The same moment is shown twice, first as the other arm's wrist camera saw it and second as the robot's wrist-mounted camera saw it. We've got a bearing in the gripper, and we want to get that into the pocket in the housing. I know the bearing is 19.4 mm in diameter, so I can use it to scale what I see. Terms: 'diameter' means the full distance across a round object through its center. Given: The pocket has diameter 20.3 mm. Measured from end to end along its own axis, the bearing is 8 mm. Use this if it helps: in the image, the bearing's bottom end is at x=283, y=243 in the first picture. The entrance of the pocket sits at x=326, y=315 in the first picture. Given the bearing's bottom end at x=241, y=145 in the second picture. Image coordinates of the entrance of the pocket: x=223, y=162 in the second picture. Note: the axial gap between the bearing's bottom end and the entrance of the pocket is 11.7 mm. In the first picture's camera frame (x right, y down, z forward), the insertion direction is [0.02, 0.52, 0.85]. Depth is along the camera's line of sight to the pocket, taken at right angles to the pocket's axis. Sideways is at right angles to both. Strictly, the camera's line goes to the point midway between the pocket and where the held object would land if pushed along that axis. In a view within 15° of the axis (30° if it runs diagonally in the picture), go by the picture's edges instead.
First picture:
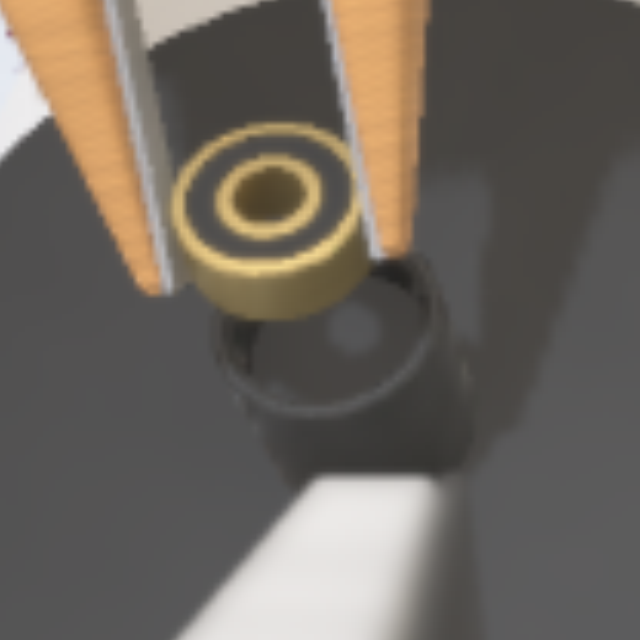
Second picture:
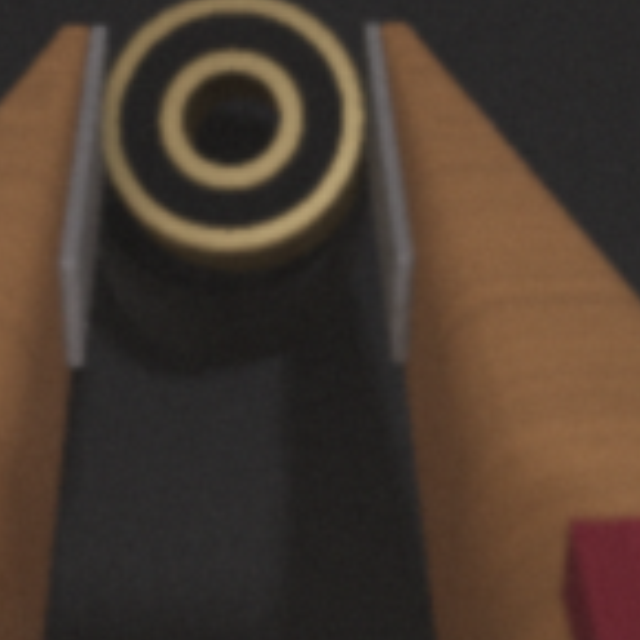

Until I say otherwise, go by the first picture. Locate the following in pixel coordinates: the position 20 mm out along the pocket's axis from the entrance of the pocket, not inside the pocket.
x=280, y=211

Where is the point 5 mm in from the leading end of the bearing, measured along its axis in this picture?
x=274, y=213

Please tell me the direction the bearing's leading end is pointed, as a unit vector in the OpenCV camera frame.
[-0.04, 0.57, 0.82]

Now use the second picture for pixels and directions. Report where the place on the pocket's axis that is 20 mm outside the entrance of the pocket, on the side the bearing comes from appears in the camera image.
x=215, y=84

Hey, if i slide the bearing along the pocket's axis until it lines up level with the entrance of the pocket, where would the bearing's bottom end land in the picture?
x=244, y=186

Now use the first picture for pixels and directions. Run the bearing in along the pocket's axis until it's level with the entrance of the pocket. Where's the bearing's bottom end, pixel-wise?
x=309, y=302

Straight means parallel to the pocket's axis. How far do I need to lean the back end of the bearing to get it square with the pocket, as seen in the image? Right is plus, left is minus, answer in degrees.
-5°

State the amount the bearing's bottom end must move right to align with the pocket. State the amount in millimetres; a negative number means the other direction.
1

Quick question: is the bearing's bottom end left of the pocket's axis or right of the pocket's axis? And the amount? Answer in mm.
left, 1 mm

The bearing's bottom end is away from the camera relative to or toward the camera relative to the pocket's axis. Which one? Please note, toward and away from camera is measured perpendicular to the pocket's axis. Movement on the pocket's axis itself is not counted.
away

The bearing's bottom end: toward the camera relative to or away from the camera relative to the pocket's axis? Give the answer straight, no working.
away
